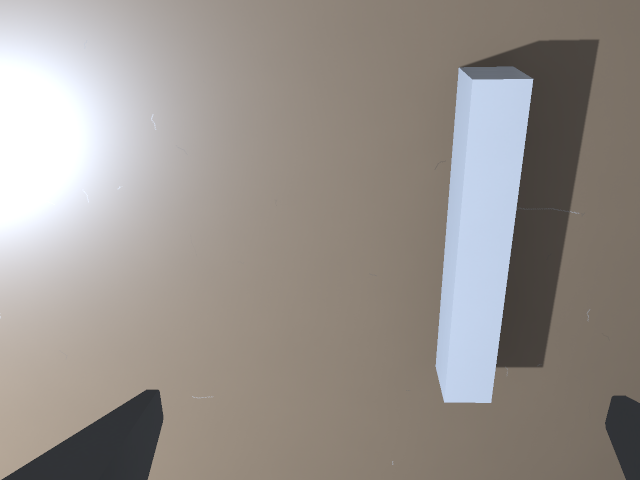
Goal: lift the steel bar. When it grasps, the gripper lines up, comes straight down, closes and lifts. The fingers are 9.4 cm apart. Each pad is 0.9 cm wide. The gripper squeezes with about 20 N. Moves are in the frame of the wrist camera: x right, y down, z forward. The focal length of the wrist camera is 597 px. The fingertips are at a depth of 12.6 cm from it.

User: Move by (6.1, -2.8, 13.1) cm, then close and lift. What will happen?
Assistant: It's held firmly, and lifts cleanly.

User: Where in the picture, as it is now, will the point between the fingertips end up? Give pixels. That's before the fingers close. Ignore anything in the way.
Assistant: (492, 256)

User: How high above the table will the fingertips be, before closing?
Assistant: 1.6 cm
